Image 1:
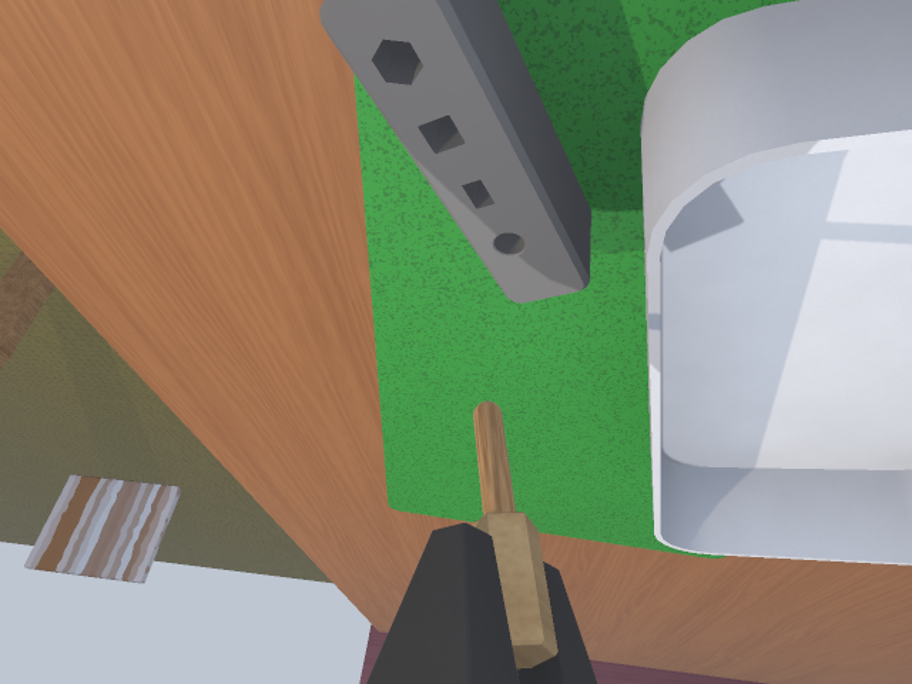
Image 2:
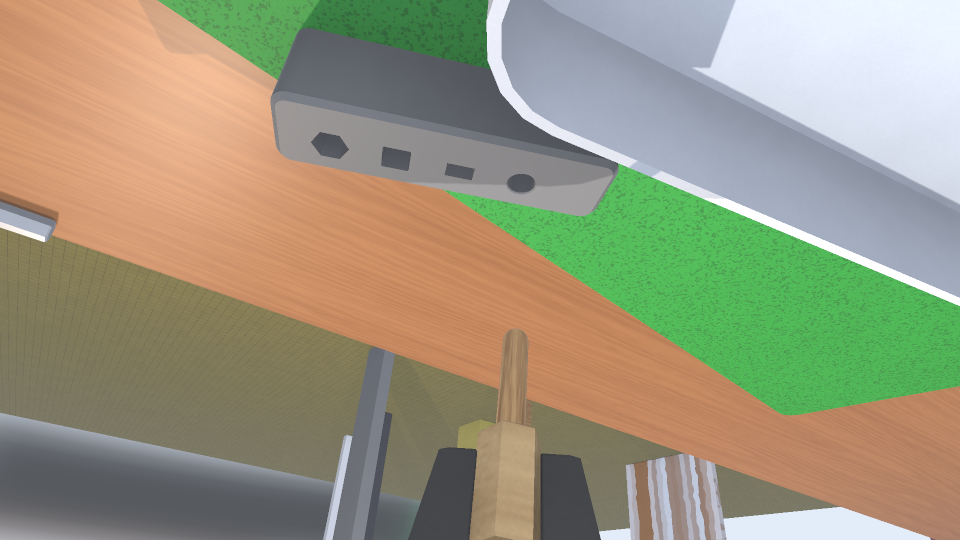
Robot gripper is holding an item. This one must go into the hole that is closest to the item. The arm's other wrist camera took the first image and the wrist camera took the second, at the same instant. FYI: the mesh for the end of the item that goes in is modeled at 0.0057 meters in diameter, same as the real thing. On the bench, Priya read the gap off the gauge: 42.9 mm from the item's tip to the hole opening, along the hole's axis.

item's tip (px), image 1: (486, 404)
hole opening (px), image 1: (509, 244)
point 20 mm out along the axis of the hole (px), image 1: (501, 311)
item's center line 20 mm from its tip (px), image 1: (496, 492)
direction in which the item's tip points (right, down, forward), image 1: [-0.07, -0.70, 0.71]
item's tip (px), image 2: (516, 332)
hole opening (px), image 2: (521, 184)
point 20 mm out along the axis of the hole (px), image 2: (519, 245)
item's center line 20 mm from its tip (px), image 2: (511, 406)
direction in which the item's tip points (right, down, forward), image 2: [0.10, -0.66, 0.75]
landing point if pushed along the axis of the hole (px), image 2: (521, 187)
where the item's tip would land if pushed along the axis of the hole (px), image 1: (505, 247)
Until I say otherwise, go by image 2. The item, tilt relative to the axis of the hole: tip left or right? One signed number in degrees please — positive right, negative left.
0.8
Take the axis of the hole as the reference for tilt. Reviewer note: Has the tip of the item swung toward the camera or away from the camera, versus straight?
The tip has swung 15.8° away from the camera.
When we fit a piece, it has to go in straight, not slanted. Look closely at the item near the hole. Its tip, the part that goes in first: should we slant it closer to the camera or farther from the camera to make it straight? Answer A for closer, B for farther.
A
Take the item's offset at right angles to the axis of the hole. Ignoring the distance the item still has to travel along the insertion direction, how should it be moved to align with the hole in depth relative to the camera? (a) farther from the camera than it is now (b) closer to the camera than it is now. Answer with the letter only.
b
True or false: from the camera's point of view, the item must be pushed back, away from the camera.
False
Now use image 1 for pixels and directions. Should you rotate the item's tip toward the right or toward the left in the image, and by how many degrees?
Toward the right, 10.9°
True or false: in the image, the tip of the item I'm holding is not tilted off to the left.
False
